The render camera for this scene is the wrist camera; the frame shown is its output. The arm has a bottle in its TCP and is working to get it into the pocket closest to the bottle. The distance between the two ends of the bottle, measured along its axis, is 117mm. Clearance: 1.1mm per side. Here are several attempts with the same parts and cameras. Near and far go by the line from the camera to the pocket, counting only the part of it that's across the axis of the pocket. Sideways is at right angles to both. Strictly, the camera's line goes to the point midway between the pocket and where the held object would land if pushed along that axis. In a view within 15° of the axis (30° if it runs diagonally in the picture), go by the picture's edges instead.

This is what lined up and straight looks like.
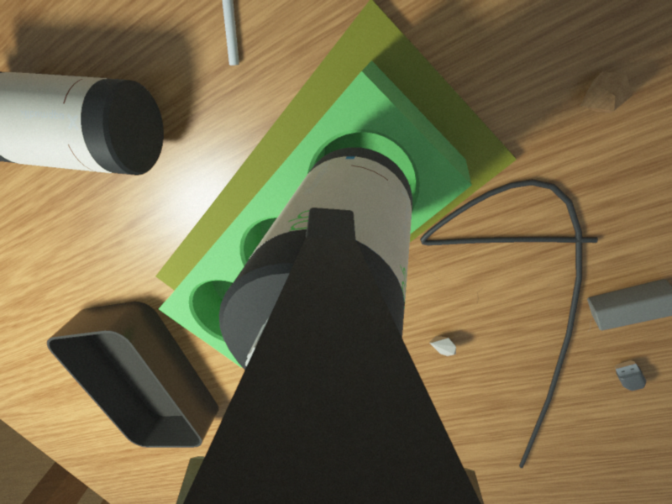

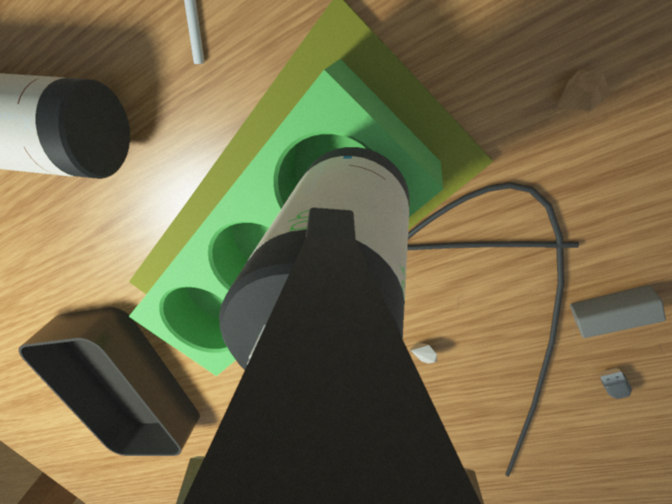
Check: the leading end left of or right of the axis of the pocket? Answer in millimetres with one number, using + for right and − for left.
13.5
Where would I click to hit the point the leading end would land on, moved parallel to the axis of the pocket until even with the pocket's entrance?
(355, 195)

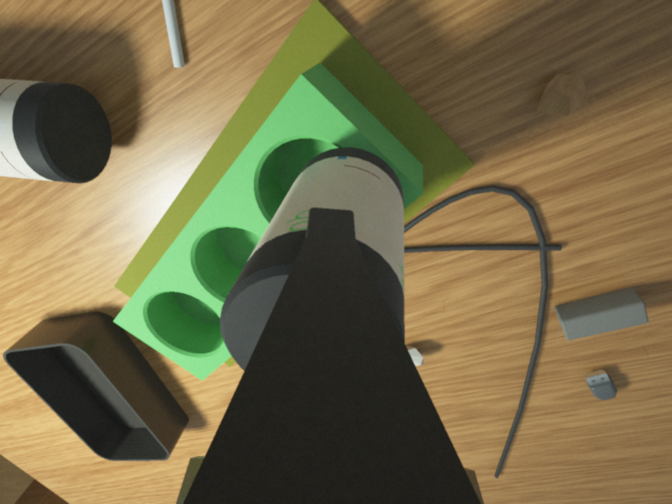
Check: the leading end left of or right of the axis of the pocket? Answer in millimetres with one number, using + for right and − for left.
19.1
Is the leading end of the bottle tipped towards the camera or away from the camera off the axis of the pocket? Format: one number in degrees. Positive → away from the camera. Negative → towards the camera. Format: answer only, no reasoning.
0.9
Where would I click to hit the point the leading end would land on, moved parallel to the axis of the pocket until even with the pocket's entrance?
(348, 198)

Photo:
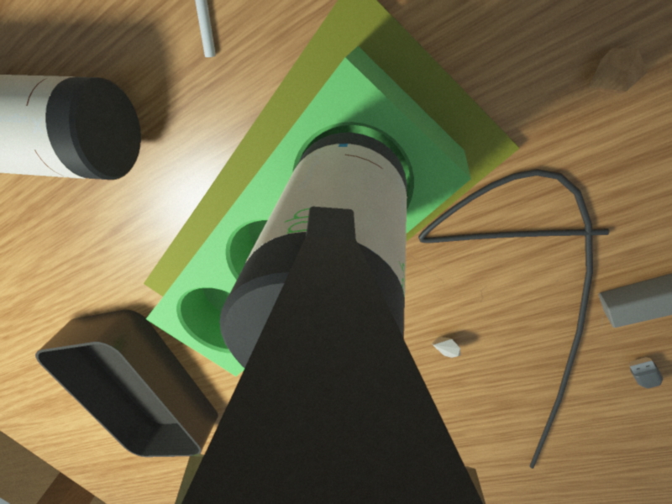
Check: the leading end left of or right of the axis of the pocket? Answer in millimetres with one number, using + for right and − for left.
-0.5
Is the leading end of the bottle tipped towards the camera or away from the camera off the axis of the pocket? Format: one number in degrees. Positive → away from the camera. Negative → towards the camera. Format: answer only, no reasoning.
-2.8
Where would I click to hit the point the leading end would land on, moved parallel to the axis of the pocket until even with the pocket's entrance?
(350, 184)

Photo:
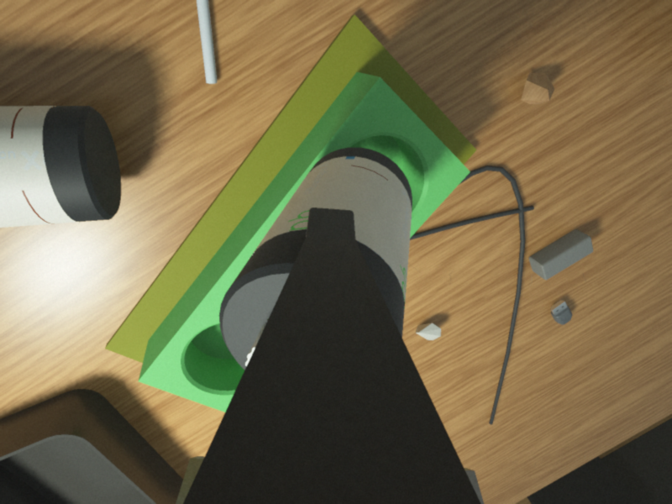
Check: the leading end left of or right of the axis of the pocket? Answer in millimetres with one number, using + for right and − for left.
-19.3
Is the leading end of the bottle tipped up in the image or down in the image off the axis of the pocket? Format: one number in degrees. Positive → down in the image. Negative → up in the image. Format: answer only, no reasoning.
-4.4
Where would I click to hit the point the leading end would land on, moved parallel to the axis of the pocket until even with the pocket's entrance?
(346, 187)

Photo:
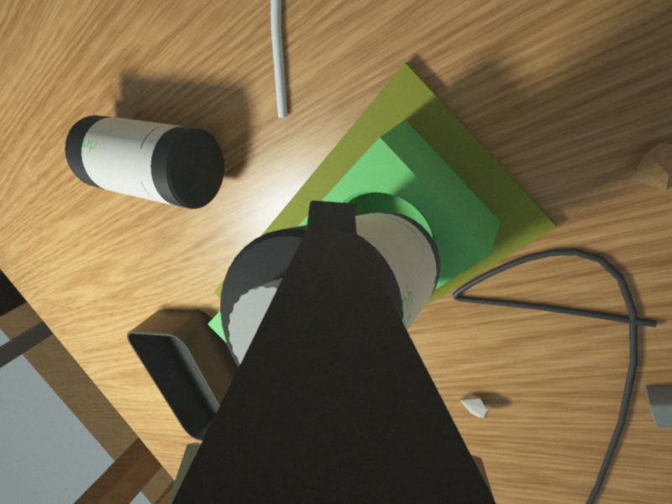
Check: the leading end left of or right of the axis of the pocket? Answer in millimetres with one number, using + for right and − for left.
9.7
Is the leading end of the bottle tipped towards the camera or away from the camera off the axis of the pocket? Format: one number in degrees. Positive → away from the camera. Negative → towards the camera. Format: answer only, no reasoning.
19.4
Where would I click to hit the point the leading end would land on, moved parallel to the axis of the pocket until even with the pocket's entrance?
(394, 253)

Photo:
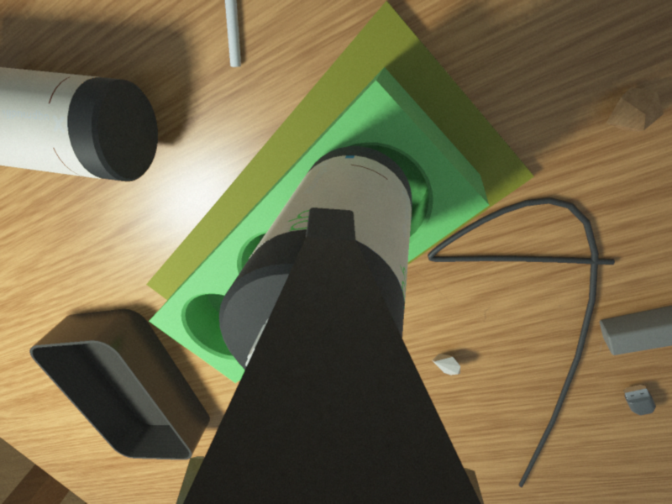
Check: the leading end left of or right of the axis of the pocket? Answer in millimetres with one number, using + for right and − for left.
-7.5
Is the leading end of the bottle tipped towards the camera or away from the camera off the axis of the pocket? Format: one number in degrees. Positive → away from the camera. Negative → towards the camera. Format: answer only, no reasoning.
-0.1
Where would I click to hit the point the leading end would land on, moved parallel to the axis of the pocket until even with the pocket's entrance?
(356, 198)

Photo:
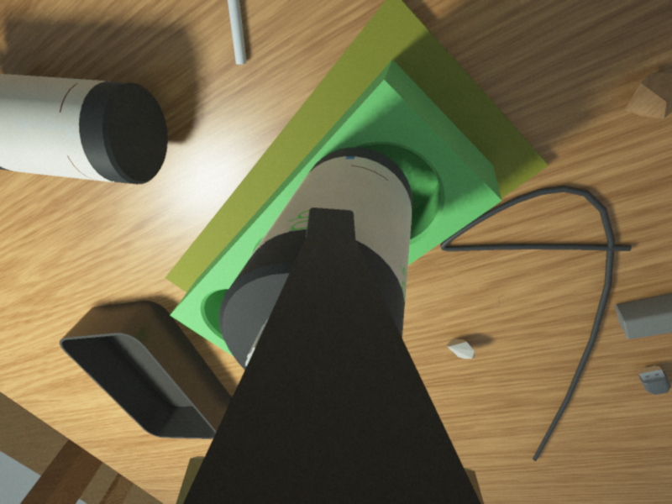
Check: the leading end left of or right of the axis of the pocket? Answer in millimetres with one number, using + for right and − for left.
-12.4
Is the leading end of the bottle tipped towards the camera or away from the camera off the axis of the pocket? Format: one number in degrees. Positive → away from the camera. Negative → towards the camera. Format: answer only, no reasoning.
4.7
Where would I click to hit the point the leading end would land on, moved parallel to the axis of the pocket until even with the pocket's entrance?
(357, 197)
